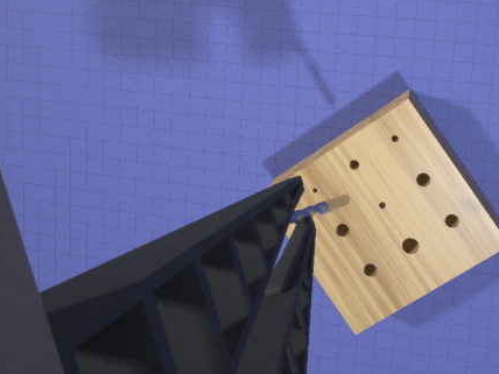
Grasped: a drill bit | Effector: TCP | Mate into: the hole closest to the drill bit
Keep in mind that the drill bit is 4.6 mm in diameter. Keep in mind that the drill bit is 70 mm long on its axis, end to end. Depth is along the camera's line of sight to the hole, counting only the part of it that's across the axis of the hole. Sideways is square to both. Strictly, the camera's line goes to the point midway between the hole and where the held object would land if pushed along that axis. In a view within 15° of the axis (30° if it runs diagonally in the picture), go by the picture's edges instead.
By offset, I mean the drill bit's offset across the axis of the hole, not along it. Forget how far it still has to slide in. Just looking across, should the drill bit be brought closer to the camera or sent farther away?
farther away
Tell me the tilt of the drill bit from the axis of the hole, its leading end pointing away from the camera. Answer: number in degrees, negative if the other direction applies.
+16
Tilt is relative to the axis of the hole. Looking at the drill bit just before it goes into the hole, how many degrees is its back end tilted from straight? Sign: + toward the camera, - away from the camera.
+16°
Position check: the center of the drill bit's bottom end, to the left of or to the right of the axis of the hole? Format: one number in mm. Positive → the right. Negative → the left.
+2
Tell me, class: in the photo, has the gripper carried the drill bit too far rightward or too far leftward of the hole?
It has carried it too far rightward.
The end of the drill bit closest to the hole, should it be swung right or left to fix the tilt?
It should be swung left.
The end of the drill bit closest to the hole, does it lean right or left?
It leans right.
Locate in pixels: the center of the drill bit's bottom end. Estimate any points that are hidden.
(345, 199)
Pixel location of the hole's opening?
(354, 165)
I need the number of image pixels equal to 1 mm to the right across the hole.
1.9
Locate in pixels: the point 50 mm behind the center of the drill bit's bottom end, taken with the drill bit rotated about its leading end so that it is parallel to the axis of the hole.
(318, 267)
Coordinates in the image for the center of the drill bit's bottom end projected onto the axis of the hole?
(339, 199)
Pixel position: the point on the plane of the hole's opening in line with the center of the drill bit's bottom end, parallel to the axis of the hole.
(359, 164)
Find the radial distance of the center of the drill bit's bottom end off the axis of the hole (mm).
3 mm
